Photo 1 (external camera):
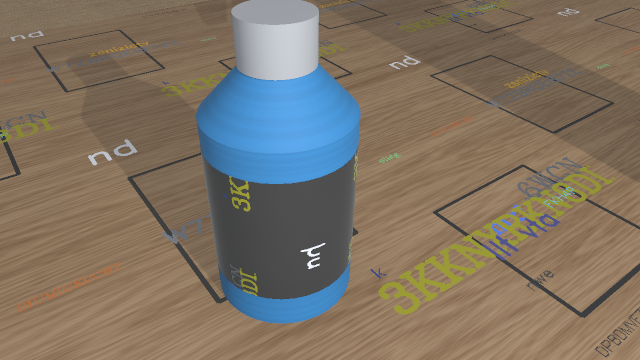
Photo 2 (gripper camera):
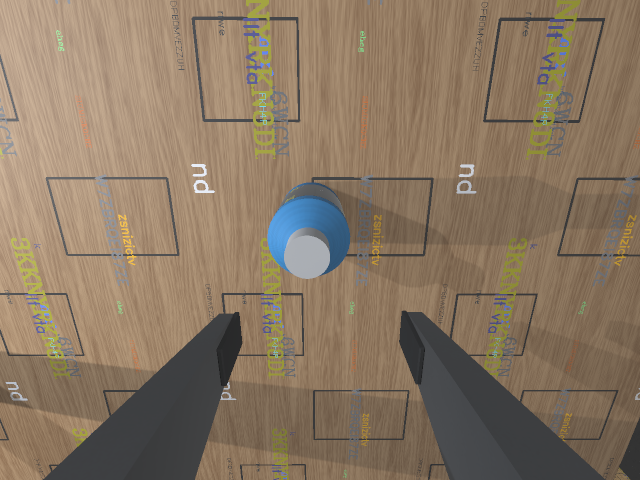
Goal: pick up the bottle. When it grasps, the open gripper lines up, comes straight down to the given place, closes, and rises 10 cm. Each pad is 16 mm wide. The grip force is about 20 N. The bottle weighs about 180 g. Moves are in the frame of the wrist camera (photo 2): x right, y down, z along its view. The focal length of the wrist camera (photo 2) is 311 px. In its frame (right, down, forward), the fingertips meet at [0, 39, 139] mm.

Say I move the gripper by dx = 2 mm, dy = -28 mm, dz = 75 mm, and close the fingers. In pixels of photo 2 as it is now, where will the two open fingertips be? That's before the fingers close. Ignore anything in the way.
[271, 256] and [374, 255]

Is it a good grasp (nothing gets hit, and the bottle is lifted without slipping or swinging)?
Yes
